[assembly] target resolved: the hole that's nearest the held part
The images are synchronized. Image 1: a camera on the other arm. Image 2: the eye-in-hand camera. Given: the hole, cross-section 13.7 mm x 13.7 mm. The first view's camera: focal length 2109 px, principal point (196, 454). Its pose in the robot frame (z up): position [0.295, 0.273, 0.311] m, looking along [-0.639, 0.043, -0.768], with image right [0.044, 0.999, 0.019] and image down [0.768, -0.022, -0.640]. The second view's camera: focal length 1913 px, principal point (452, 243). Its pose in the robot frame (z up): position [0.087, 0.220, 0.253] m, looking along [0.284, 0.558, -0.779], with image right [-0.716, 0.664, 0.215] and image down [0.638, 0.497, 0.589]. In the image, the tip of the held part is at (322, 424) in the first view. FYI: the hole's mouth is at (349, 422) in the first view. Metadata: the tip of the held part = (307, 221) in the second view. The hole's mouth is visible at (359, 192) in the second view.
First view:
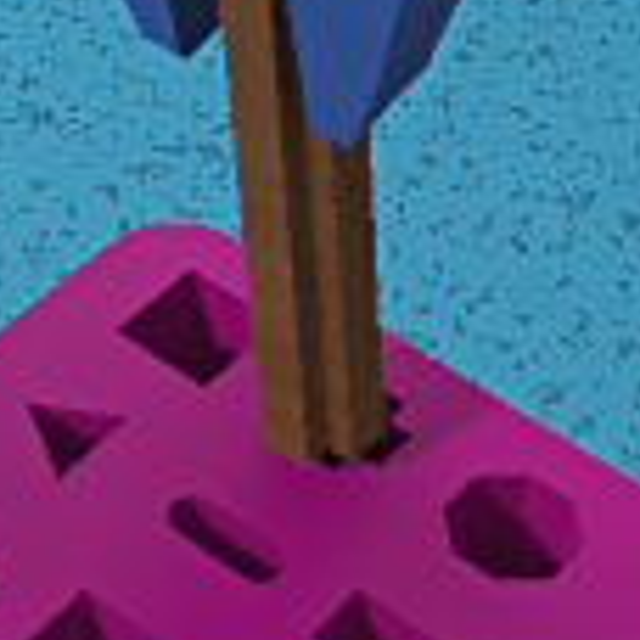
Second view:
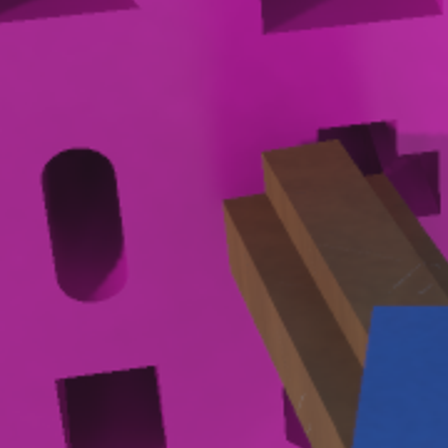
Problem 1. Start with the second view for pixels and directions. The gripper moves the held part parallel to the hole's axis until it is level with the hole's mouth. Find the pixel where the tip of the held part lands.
(300, 196)
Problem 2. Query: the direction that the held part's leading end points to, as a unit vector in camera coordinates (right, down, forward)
[-0.29, -0.39, 0.88]
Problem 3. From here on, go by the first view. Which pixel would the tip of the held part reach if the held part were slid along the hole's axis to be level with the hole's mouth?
(320, 445)
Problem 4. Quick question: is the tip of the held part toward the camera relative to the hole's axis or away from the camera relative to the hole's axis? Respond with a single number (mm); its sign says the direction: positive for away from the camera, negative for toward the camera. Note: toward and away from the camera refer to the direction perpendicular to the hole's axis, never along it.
-3.9
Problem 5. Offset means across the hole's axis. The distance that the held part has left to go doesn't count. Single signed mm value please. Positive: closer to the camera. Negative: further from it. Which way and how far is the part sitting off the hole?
3.9
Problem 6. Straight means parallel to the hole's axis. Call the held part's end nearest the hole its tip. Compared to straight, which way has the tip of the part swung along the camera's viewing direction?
Toward the camera
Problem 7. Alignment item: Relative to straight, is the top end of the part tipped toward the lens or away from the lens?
The top end is tipped 11° away from the lens.
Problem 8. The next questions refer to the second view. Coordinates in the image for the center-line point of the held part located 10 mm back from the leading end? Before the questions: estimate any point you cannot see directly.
(335, 270)
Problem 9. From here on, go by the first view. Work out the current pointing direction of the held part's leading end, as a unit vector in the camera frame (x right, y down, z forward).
[0.10, 0.78, 0.62]
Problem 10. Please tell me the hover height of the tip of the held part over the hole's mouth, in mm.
3.7
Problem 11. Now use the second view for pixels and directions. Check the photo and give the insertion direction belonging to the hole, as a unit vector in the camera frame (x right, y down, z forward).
[-0.21, -0.59, 0.78]
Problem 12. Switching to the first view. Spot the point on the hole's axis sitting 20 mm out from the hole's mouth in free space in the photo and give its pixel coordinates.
(363, 304)
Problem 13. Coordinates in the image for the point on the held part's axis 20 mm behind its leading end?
(311, 279)
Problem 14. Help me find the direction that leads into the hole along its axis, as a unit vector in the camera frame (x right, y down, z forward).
[-0.02, 0.64, 0.77]
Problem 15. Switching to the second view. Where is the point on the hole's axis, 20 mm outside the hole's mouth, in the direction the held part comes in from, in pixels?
(406, 343)
